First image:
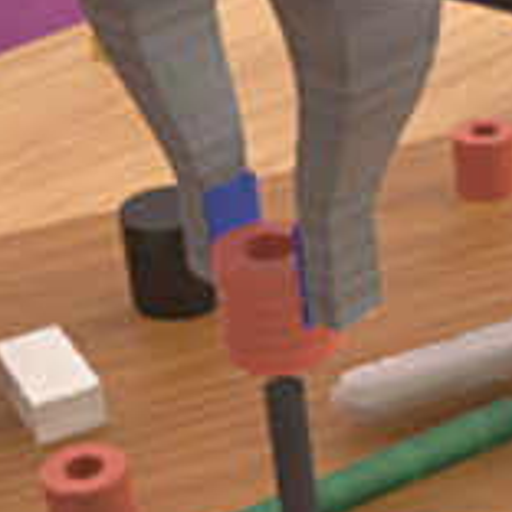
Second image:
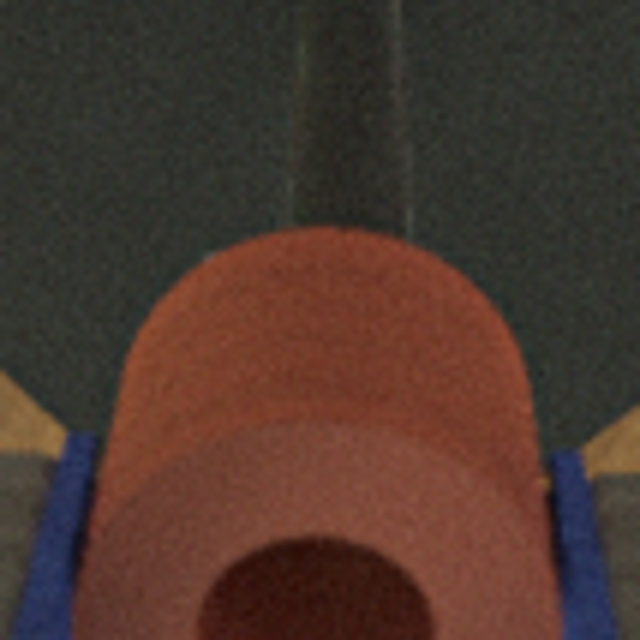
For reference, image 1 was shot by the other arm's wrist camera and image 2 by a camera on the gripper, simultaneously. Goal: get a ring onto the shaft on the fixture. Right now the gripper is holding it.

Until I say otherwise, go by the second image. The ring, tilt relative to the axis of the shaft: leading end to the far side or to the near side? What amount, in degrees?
0°

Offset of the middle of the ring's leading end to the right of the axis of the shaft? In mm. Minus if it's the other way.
-0.9

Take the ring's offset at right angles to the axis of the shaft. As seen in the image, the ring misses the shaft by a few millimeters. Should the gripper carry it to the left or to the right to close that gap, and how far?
To the right, 0.9 mm

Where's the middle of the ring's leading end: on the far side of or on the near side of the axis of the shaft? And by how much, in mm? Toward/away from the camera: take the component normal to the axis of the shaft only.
Far side, 0.1 mm

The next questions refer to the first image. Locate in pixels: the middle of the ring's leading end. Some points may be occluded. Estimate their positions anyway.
(282, 347)

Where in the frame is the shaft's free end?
(283, 386)

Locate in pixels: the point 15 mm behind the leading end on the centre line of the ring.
(272, 264)

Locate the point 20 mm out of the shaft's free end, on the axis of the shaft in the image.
(269, 278)

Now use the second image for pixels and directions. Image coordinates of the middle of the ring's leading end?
(324, 417)

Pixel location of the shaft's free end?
(345, 342)

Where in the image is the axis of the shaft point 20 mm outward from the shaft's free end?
(341, 558)

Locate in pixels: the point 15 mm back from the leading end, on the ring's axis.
(317, 594)

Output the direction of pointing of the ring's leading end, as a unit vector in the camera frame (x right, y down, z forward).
[0.04, -0.51, 0.86]

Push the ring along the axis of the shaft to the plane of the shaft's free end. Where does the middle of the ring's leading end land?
(327, 343)

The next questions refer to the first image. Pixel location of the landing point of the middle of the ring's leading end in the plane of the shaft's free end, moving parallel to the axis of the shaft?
(287, 387)
